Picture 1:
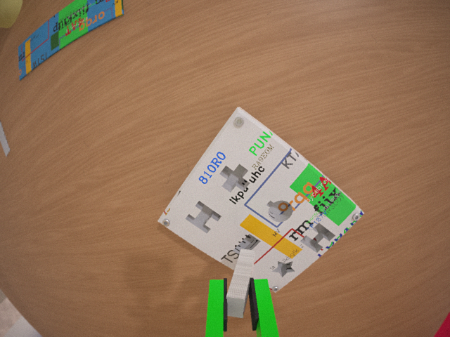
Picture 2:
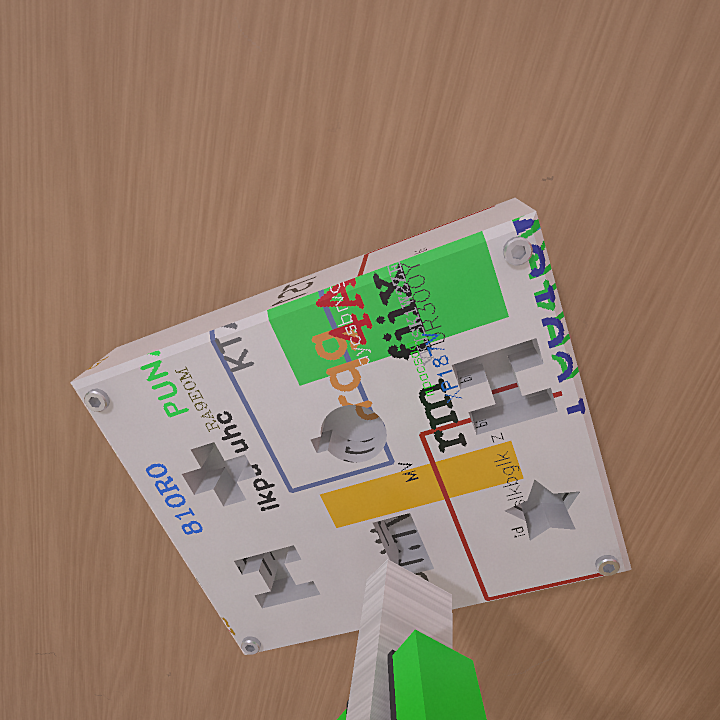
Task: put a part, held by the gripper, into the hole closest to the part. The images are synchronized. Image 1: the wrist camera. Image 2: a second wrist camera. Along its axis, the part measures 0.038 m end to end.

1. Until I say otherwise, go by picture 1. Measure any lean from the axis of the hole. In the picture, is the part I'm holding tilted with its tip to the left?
No

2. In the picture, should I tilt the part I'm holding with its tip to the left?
Yes

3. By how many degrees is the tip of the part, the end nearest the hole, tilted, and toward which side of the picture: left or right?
7° to the right

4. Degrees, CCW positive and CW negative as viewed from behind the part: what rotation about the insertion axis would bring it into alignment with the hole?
-36°

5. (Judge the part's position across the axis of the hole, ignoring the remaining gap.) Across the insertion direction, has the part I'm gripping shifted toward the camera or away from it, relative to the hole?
It has shifted away from the camera.

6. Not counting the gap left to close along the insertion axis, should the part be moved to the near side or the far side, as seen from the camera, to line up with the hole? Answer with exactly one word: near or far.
near

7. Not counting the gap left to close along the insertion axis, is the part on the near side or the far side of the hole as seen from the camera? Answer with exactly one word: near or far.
far

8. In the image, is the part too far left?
No

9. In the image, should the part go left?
Yes
